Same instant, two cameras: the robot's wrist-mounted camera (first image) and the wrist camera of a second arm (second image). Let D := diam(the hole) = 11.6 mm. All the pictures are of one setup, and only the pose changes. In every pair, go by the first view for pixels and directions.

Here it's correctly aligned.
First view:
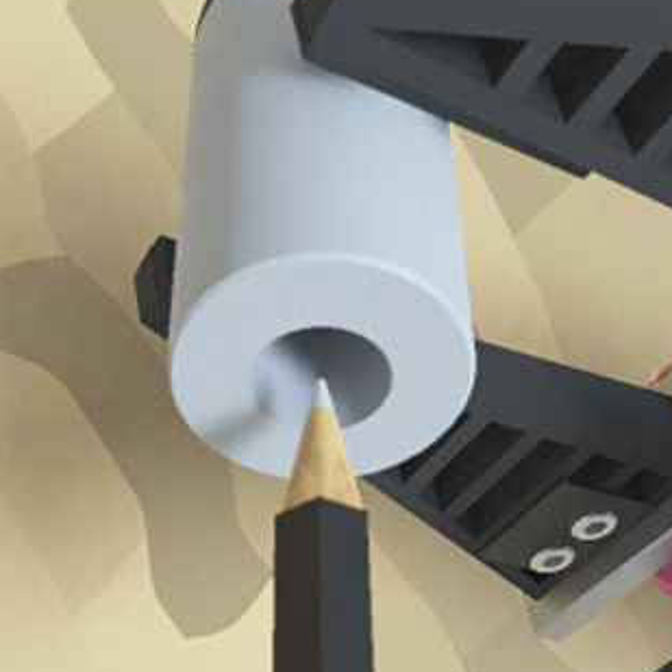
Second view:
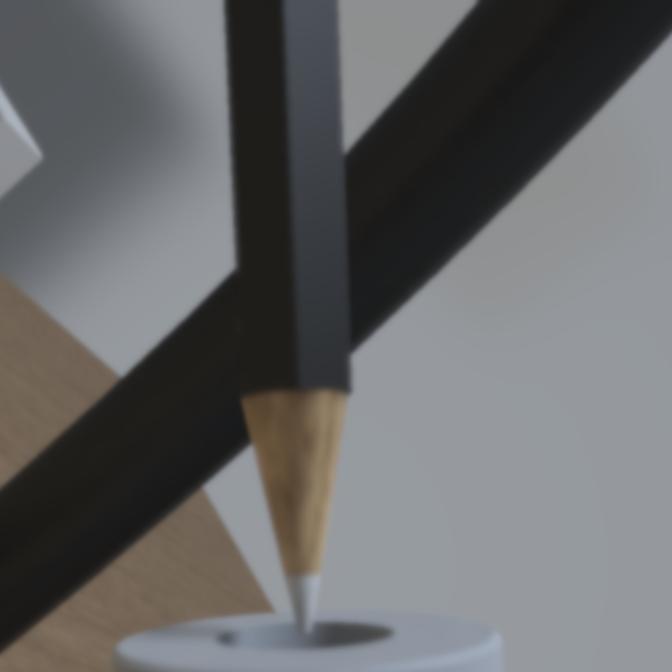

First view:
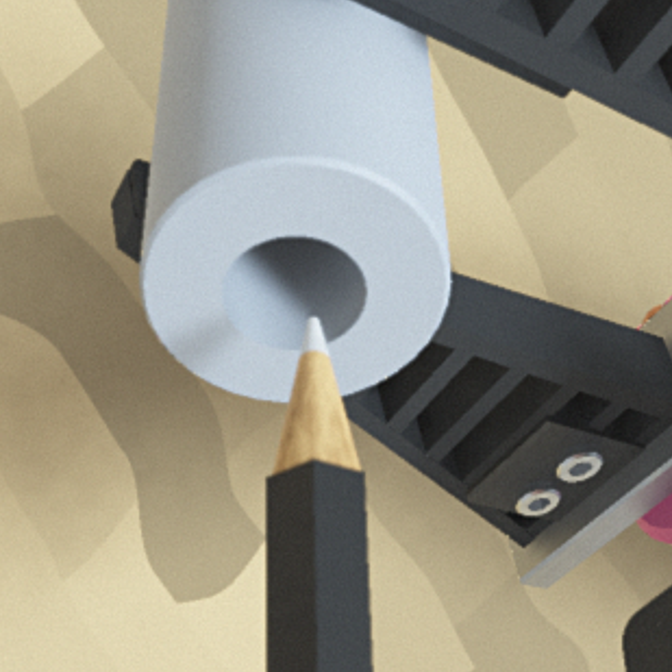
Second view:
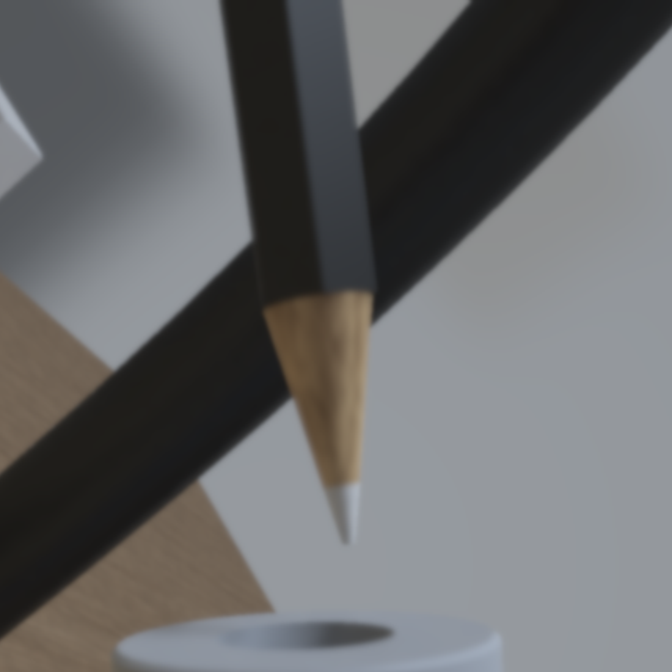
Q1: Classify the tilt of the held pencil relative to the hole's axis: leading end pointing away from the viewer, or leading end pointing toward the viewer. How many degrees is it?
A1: Toward, 7 deg

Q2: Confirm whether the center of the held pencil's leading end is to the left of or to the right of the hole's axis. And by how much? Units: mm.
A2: Right, 1.5 mm

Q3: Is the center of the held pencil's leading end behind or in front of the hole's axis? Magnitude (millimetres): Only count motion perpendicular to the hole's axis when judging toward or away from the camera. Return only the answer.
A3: In front, 2.7 mm
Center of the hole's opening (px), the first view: [294, 295]

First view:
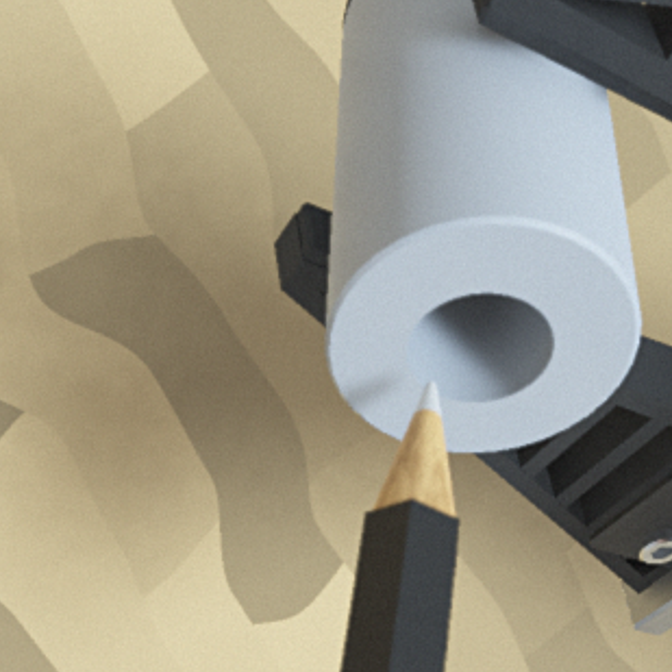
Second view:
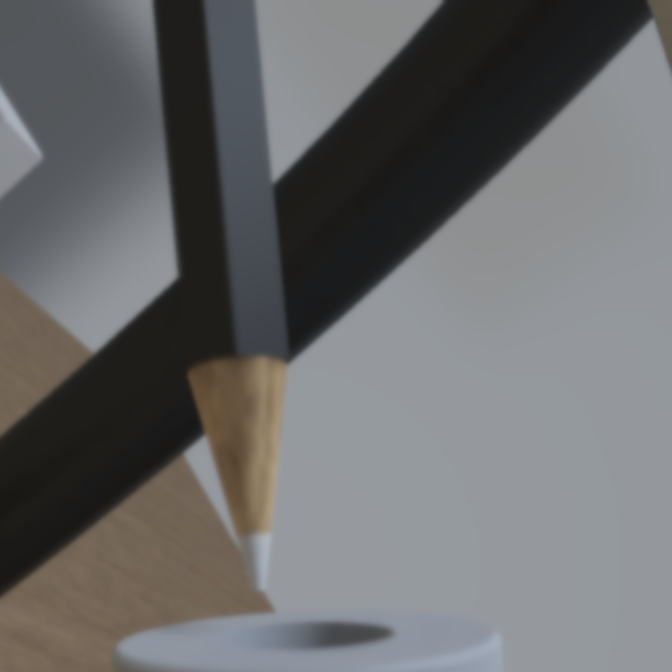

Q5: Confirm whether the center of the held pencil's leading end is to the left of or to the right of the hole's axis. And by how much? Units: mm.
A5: Left, 3.9 mm

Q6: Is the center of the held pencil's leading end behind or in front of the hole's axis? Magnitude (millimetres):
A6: Behind, 0.8 mm
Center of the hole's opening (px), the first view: [479, 350]

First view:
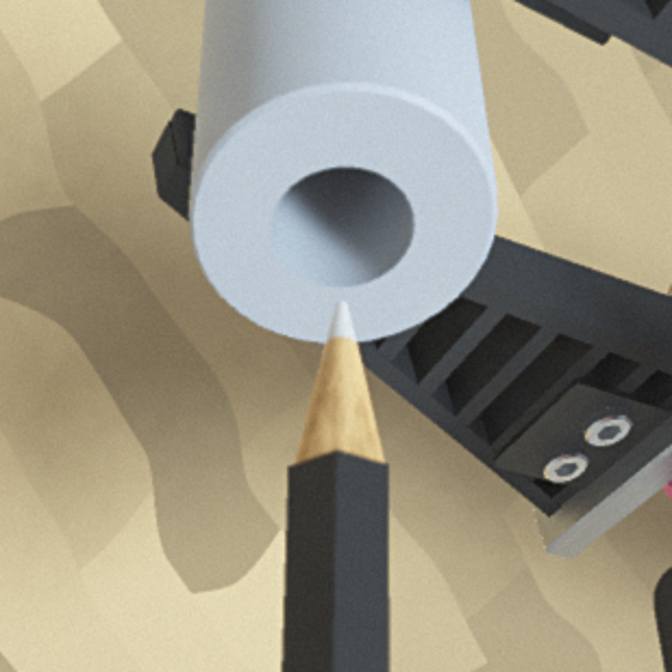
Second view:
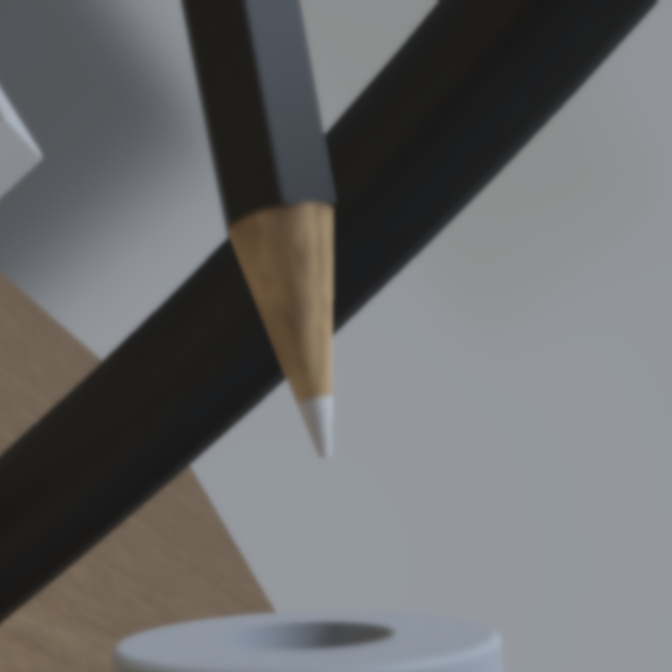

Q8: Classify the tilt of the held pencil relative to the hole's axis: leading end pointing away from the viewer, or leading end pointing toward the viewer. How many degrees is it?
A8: Toward, 9 deg

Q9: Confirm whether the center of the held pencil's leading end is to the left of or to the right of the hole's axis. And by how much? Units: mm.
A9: Left, 0.2 mm

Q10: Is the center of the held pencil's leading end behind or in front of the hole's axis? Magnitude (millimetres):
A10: In front, 2.3 mm
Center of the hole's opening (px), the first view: [342, 230]
